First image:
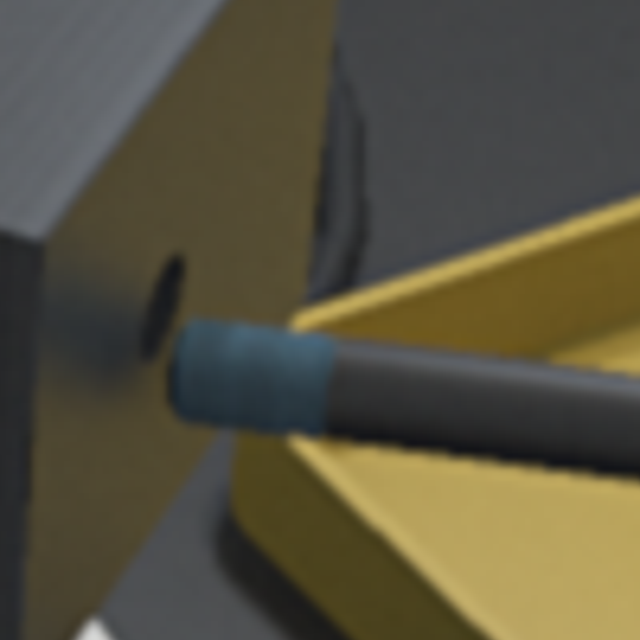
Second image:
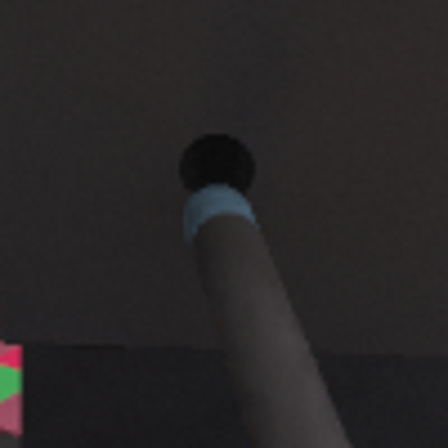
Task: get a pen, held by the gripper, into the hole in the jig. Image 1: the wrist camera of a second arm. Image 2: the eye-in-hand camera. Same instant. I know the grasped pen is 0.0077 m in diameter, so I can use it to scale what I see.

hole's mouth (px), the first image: (162, 308)
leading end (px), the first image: (176, 369)
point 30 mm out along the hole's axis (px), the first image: (552, 419)
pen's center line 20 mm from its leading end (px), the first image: (441, 403)
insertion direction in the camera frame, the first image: [-0.91, -0.32, 0.26]
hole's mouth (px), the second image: (217, 169)
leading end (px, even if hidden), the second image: (216, 216)
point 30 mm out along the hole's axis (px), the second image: (213, 272)
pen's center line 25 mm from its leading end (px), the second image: (240, 281)
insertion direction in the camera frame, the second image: [0.01, -0.46, 0.89]
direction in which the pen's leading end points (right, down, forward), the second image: [-0.10, -0.37, 0.92]
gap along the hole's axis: 0.14 cm
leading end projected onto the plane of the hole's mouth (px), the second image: (216, 212)
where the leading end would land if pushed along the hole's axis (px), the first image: (158, 364)

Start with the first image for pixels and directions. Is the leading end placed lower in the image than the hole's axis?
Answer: yes

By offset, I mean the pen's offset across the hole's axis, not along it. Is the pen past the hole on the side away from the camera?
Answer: Yes

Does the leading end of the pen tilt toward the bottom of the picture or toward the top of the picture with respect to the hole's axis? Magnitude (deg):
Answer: down, 8.2°

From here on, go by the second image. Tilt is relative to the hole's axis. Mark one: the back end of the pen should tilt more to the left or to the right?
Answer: left

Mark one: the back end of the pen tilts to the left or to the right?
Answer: right
